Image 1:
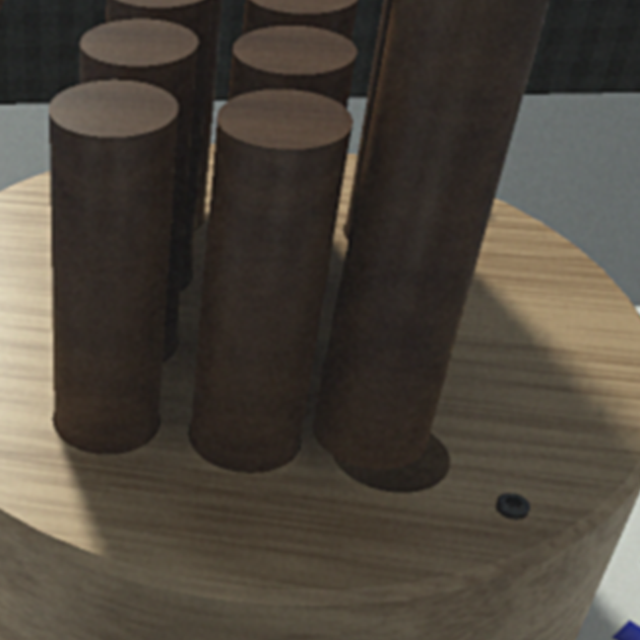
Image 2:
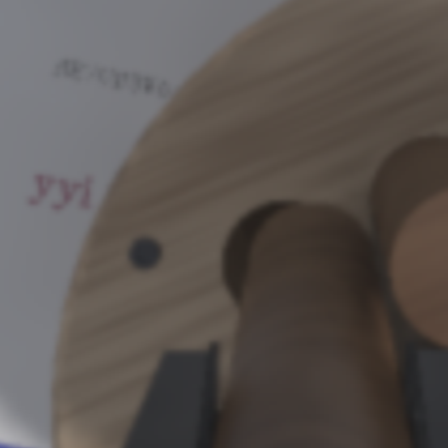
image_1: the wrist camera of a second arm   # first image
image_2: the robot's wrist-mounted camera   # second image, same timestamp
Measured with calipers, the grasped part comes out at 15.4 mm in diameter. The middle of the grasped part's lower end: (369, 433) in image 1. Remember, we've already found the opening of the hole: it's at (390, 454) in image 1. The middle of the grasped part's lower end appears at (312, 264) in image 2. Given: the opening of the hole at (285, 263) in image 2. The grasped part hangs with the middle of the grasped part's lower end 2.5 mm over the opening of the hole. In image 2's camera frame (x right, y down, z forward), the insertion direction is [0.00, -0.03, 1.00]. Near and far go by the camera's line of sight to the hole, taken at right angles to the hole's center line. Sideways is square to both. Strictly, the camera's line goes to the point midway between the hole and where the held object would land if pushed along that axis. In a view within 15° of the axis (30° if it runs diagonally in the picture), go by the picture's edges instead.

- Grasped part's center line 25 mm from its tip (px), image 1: (405, 278)
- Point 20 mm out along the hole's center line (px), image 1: (417, 337)
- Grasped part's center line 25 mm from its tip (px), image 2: (312, 313)
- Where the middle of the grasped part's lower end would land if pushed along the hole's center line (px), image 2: (312, 260)
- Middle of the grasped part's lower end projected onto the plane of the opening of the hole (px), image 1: (366, 446)
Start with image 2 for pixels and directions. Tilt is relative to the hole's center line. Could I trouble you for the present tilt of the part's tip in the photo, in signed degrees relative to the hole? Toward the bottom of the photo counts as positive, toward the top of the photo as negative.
-2°
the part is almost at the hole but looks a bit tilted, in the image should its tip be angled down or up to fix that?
its tip should be angled down.
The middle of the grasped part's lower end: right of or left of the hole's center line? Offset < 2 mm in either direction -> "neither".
Right
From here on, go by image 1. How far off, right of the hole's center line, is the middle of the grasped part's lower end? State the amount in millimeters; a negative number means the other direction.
-3.4
